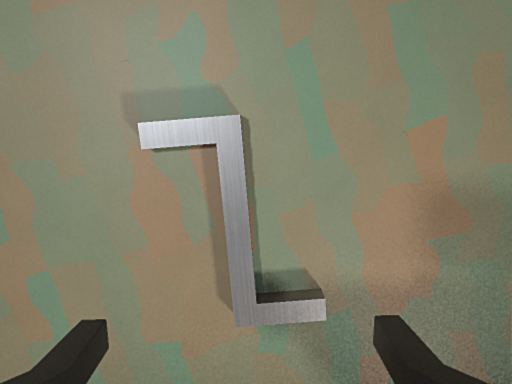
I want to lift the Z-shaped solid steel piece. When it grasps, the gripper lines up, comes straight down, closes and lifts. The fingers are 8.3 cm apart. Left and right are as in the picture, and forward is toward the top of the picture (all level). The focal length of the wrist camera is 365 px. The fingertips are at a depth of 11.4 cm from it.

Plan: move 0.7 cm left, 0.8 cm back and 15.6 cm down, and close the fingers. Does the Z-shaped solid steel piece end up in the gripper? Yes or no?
Yes

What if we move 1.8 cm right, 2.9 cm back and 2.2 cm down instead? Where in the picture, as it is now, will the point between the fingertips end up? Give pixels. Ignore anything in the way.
(289, 367)

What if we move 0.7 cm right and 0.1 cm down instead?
(264, 330)

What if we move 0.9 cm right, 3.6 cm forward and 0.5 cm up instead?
(270, 225)

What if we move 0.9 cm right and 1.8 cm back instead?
(270, 382)

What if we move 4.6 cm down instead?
(244, 272)

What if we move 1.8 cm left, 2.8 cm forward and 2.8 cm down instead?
(194, 222)
